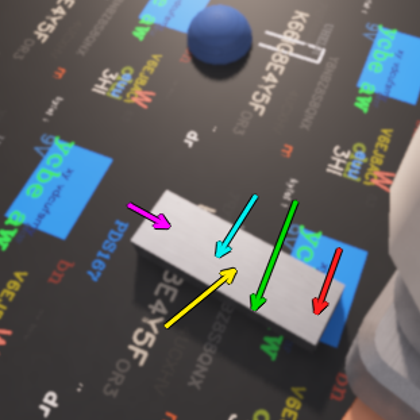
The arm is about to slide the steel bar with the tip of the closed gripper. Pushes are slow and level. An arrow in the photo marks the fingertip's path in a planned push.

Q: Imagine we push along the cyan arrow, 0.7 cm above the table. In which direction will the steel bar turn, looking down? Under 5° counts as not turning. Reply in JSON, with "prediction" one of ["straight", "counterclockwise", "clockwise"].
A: {"prediction": "counterclockwise"}
